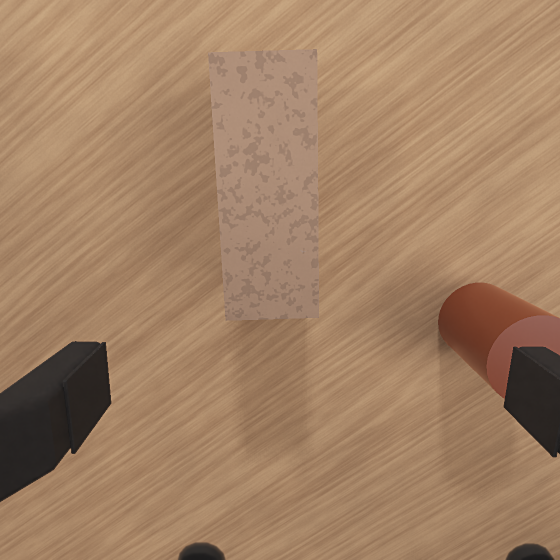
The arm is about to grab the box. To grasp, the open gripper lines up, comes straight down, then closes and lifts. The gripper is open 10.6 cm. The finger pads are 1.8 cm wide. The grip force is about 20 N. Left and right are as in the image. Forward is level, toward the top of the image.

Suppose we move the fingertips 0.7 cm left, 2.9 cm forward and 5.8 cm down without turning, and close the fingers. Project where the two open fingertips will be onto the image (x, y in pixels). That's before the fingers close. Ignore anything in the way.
[142, 232] and [418, 236]

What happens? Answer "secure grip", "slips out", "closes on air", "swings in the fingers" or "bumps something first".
secure grip

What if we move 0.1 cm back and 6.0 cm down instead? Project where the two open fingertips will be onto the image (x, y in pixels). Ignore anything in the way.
[166, 307] and [427, 311]

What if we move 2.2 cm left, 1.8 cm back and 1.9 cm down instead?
[69, 399] and [400, 402]
